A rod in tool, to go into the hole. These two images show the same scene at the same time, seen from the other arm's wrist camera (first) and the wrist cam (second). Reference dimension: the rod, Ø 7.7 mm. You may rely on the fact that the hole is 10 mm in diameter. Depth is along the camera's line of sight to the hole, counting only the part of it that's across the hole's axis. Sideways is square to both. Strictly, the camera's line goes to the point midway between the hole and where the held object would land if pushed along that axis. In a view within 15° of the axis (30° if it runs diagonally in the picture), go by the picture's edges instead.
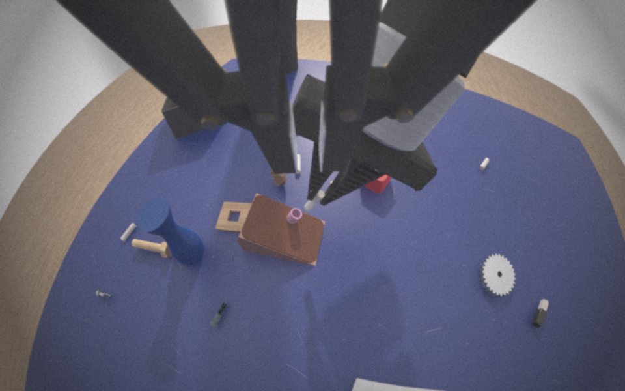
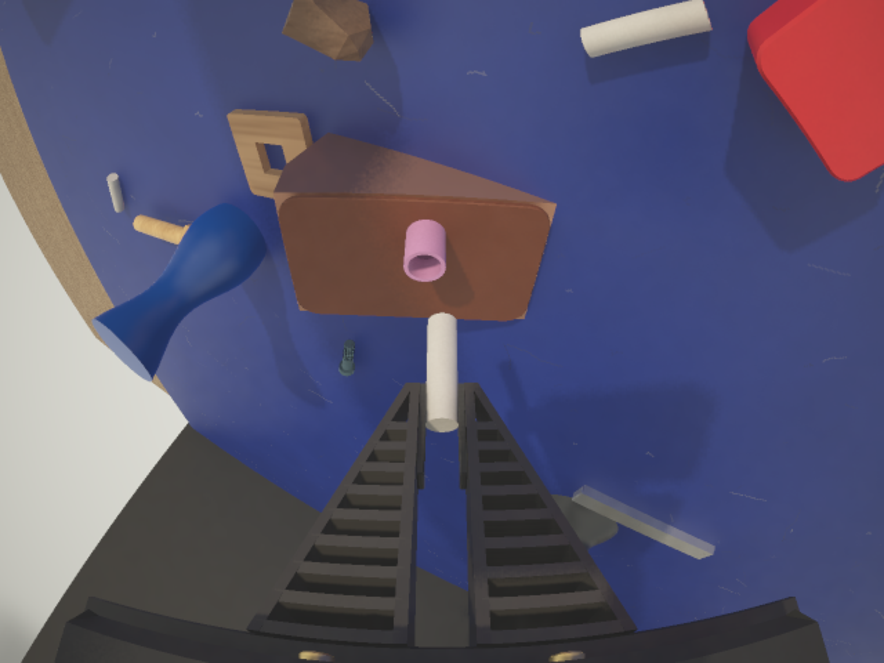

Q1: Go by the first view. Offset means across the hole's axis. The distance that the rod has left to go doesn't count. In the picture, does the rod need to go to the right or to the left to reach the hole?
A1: It needs to go to the left.
